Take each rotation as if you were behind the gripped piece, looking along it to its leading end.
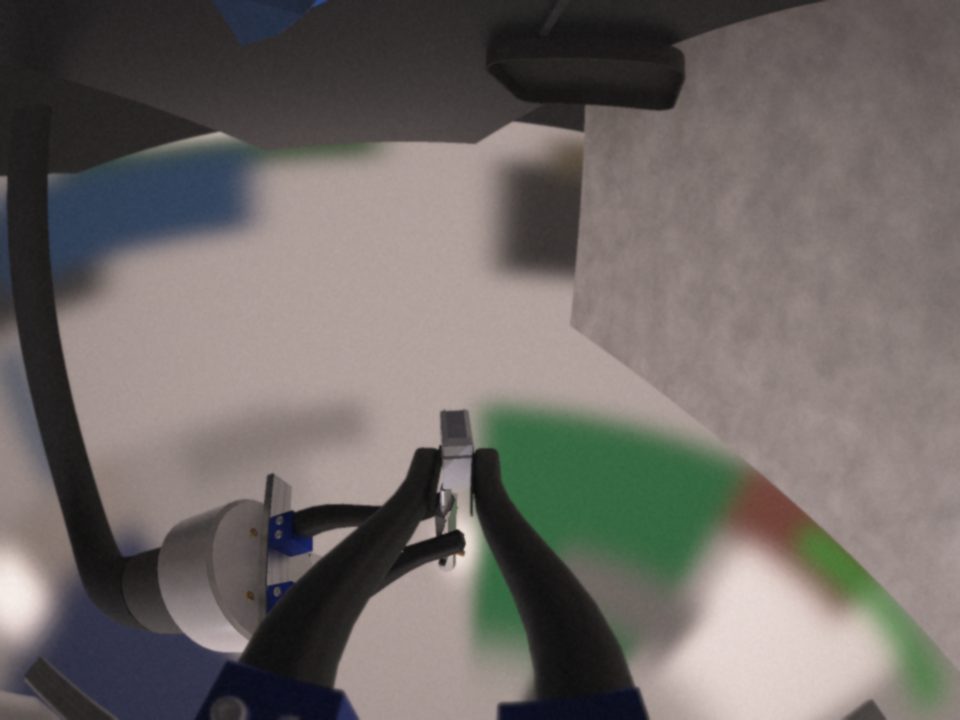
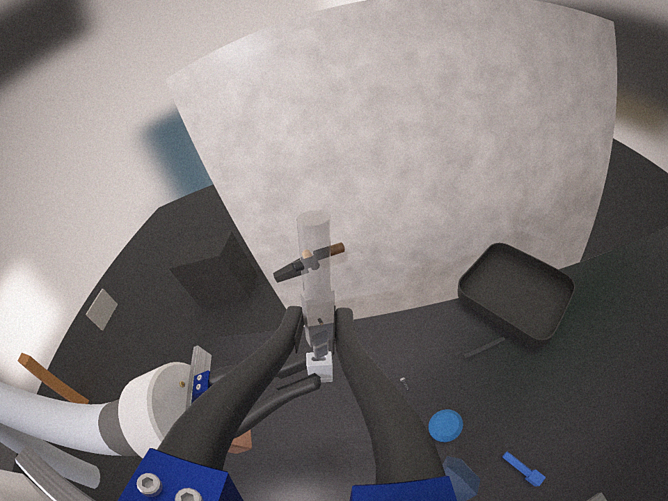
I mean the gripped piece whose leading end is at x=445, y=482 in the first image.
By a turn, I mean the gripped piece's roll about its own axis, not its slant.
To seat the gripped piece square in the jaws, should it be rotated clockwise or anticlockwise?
Clockwise
